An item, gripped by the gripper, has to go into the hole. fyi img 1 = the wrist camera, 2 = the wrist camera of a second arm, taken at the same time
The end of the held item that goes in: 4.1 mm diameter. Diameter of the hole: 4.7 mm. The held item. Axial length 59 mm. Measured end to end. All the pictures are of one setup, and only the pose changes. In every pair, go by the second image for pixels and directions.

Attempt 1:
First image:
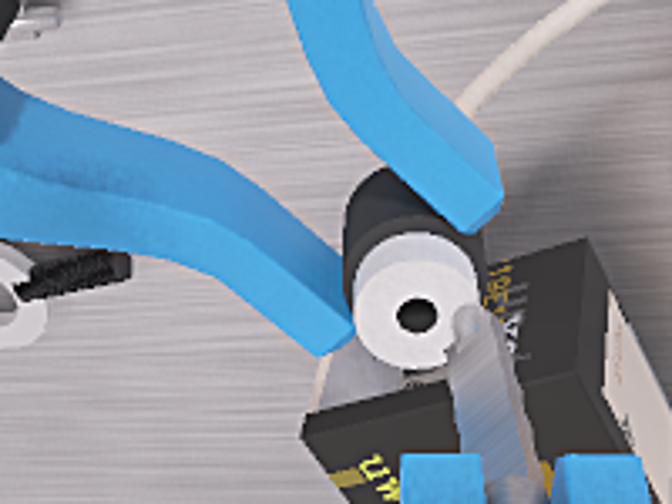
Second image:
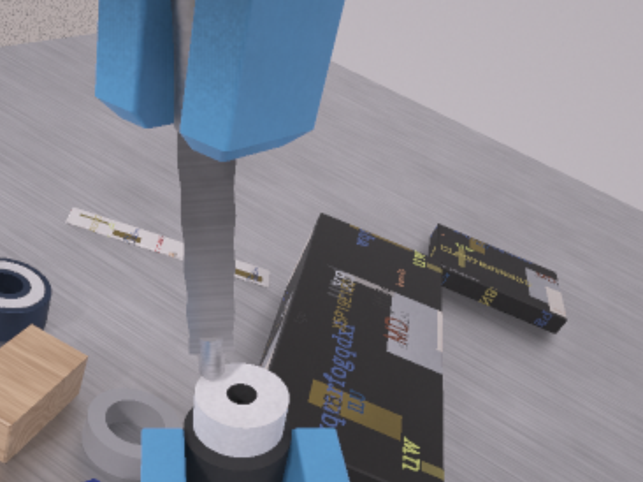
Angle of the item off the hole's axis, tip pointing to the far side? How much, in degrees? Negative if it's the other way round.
4

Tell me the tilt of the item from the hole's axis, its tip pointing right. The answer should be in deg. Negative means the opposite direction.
4
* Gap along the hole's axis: 0.8 mm

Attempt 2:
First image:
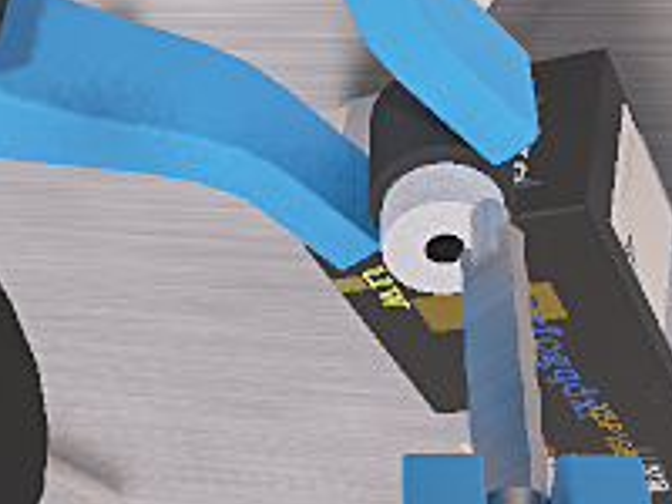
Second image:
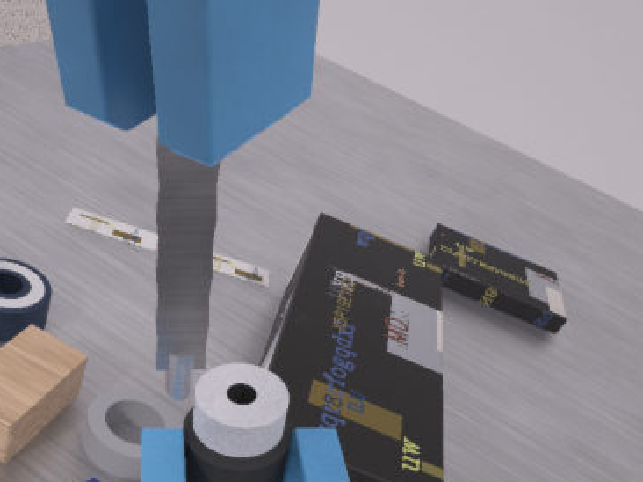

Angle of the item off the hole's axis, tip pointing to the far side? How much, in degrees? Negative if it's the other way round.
0

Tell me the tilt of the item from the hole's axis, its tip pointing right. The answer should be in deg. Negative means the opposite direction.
0
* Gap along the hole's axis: 4.5 mm

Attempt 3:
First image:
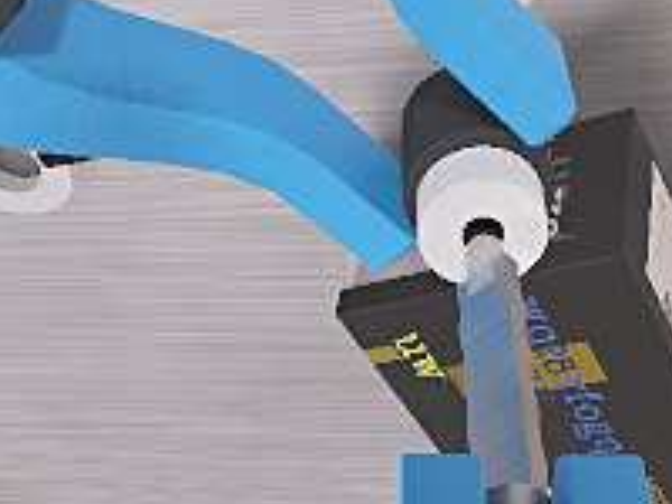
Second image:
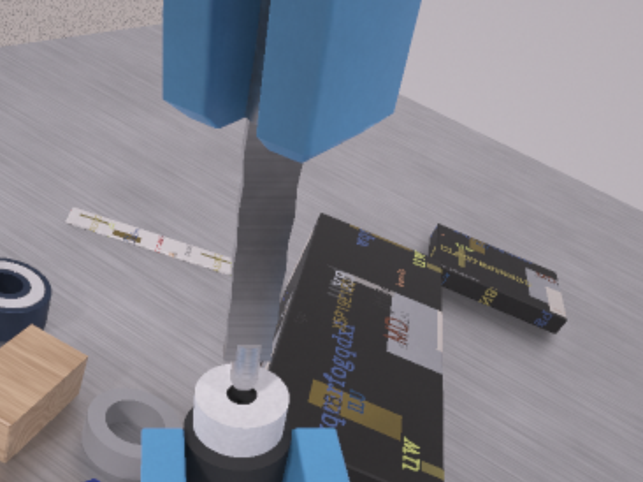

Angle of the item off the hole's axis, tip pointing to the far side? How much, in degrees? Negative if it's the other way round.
0

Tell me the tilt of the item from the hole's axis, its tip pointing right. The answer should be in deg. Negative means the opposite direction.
0
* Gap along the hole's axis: 2.1 mm

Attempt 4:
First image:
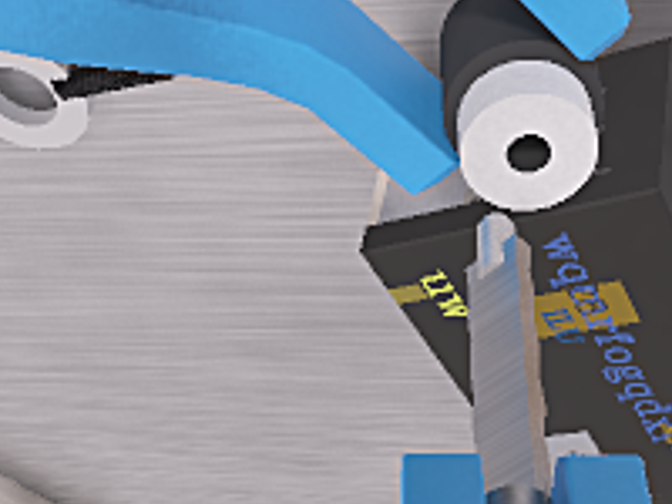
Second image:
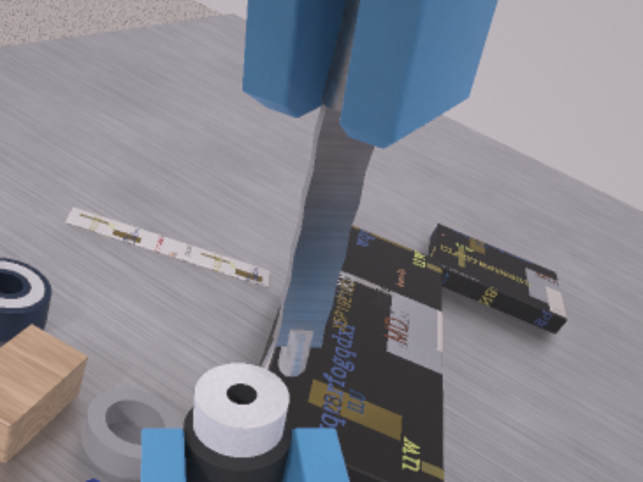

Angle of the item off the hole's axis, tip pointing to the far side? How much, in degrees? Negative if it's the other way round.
-2

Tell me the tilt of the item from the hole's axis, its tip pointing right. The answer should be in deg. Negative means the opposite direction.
-2
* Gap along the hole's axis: 2.0 mm
